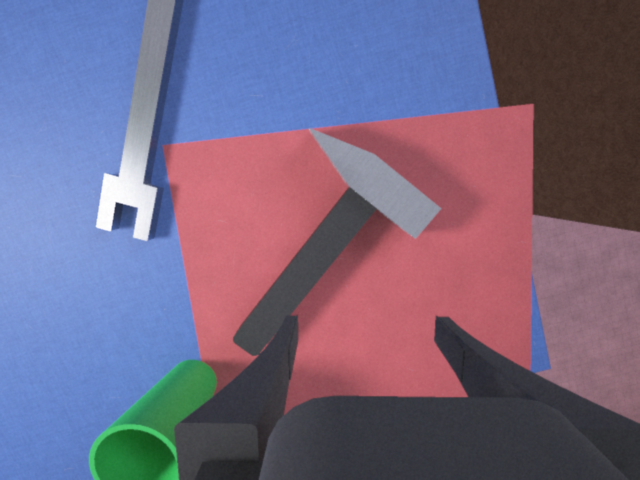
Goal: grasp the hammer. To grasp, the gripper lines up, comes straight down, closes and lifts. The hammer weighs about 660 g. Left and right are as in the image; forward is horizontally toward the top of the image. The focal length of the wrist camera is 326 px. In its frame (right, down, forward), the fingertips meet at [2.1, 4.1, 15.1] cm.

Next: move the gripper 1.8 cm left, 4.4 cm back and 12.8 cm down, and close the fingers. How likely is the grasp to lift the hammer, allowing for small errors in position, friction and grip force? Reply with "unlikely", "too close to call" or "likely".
unlikely
